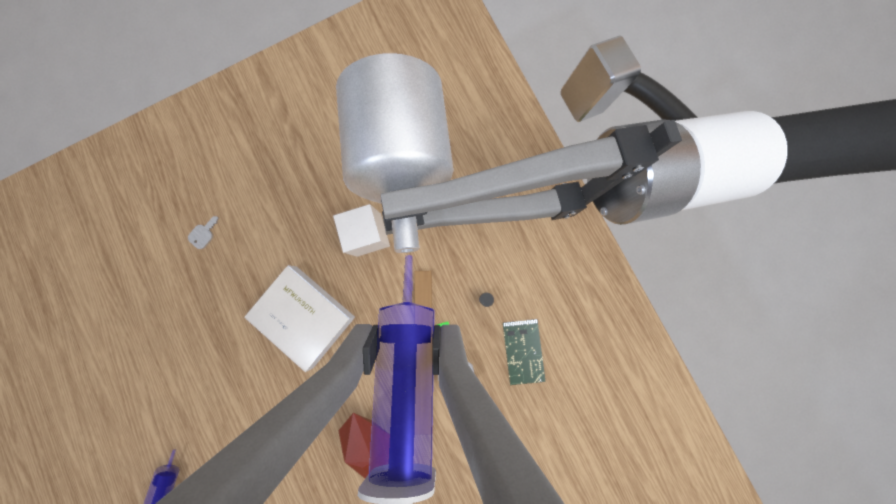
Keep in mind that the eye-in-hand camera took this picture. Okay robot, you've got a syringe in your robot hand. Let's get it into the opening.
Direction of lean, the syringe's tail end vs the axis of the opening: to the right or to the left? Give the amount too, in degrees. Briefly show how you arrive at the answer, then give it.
Tip at [409, 256]
50 mm back along its center line: [404, 379]
If it were straight, that would be at [421, 376]
The difference has a component of 17.5 px to the left
At about 2.54 px/mm, that's 17.5 / 2.54 = 6.9 mm
Its tail end leans asin(6.9 / 50) = 8° that way, so its tip points to the right
Answer: 8° left
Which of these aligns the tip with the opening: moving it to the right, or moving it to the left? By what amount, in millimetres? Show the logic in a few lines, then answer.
Tip at [409, 256], opening at [407, 250]
Gap along the axis ≈ 7.3 mm
Pushed straight in, it lands at [407, 239]
Its miss has a component of 1.1 px to the right
Scale that way ≈ 2.17 px/mm
Offset = 1.1 / 2.17 = 0.5 mm
Answer: 0.5 mm left
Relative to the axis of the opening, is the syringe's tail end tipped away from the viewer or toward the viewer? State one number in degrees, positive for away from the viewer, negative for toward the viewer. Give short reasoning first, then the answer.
If it were straight, the syringe would be seen about 79° from end-on
It's seen about 73° from end-on
Its tail end leans 79 - 73 = 6° toward the viewer, so its tip points away from the viewer
Answer: -6
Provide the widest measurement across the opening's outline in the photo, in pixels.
13
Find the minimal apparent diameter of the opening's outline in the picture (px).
3
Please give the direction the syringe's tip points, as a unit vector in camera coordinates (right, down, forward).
[0.00, -0.95, 0.31]
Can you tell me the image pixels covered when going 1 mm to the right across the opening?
2.0
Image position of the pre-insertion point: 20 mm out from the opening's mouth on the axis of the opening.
[411, 290]
